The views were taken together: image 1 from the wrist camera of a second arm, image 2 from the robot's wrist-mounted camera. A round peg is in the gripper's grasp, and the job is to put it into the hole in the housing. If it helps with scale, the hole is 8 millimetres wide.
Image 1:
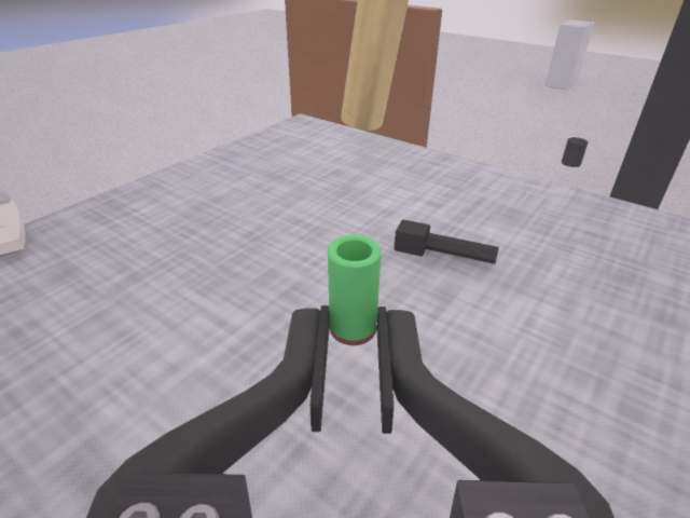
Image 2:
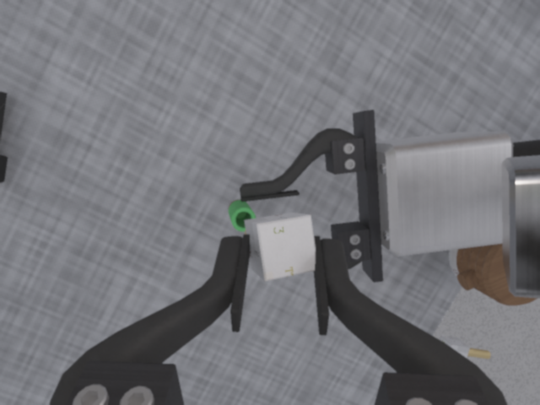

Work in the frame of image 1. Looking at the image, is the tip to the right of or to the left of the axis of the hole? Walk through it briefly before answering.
Tip at x=361, y=119, hole at x=354, y=249
Gap along the axis ≈ 30.1 mm
Pushed straight in, it lands at x=358, y=251
Its miss has a component of 4.5 px right
Scale that way ≈ 4.5 px/mm
Offset = 4.5 / 4.5 = 1.0 mm
Answer: right
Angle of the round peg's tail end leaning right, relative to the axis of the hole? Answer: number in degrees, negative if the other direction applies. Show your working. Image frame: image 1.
Tip at x=361, y=119
10 mm back along its center line: x=371, y=64
If it were straight, that would be at x=363, y=62
The difference has a component of 8.3 px right
At about 5.96 px/mm, that's 8.3 / 5.96 = 1.4 mm
Its tail end leans asin(1.4 / 10) = 8° that way, so its tip points left
Answer: 8
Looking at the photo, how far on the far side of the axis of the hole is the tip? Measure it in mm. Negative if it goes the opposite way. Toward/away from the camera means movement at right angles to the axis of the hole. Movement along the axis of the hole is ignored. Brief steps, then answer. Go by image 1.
Image 1: tip at x=361, y=119, hole at x=354, y=249
Image 2: tip at x=253, y=232, hole at x=243, y=219
Let g be the gap along the axis, d the offset away from image 1's camera, and s the offset to the right in image 1
s ≈ 1.0 mm
In image 1 it looks 23.5 mm out along the axis: 0.8 g + 0.6 d = 23.5
In image 2 it looks 1.3 mm across the axis (right is positive): -0.94 d + 0.33 s = 1.3
Solving: g = 30.1 mm, d = -1.0 mm
Answer: -1.0
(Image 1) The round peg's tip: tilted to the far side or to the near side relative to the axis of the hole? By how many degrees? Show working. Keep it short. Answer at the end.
If it were straight, the round peg would be seen about 69° from end-on
It's seen about 63° from end-on
Its tail end leans 69 - 63 = 6° to the near side, so its tip points to the far side
Answer: far side, 6°
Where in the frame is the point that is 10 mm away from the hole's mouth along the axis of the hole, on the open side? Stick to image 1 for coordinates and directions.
x=354, y=210
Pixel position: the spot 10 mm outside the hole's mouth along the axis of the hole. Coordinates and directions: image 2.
x=246, y=224
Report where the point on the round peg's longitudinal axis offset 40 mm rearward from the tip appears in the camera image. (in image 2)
x=282, y=245
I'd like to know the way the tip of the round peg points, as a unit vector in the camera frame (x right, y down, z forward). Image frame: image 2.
[-0.26, -0.01, 0.97]
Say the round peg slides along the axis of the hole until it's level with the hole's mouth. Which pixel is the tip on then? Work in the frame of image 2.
x=245, y=217
